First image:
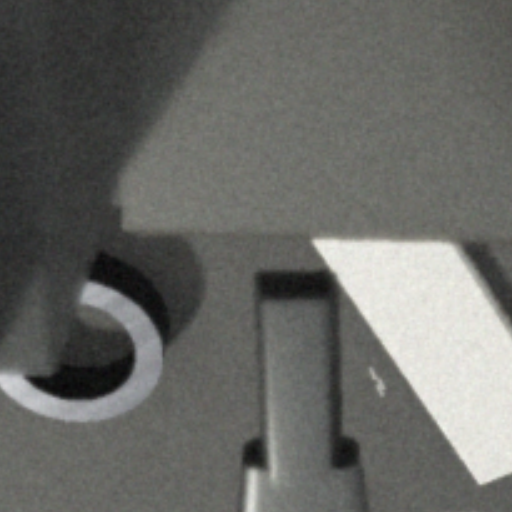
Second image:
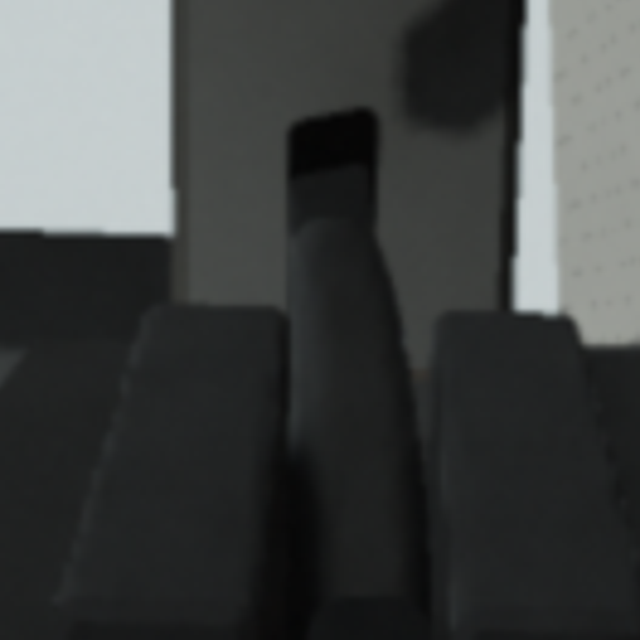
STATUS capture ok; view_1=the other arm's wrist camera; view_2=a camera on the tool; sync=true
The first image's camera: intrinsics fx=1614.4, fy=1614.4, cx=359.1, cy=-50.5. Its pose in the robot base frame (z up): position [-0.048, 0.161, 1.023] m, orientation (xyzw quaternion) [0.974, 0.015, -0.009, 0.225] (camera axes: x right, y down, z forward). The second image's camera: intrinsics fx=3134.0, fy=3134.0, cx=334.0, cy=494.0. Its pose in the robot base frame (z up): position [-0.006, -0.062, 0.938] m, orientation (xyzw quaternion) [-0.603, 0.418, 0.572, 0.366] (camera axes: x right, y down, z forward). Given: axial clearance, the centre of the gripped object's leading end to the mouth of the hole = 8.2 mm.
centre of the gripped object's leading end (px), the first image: (294, 285)
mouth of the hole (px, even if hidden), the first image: (300, 186)
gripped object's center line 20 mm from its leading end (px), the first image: (302, 498)
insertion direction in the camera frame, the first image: [0.03, -0.94, -0.35]
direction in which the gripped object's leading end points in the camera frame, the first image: [-0.02, -0.92, -0.38]
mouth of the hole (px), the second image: (332, 173)
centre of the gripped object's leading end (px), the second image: (326, 226)
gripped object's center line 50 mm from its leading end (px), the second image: (357, 605)
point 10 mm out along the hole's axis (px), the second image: (329, 232)
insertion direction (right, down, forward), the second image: [0.02, -0.38, 0.92]
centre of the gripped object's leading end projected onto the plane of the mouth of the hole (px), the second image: (329, 178)
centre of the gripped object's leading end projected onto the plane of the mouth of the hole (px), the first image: (296, 187)
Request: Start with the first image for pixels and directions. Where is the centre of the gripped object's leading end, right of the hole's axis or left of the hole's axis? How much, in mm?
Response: left, 0.3 mm
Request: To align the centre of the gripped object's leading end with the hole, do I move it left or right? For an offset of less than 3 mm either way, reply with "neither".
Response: neither
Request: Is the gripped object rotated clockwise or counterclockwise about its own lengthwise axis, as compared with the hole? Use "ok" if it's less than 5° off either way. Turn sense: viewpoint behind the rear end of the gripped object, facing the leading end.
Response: ok
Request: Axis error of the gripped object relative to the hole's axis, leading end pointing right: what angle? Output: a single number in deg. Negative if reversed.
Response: -2.5
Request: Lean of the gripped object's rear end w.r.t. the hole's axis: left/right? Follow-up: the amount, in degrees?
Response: right, 2.5°
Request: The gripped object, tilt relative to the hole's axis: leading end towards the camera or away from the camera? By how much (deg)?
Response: towards, 2.1°
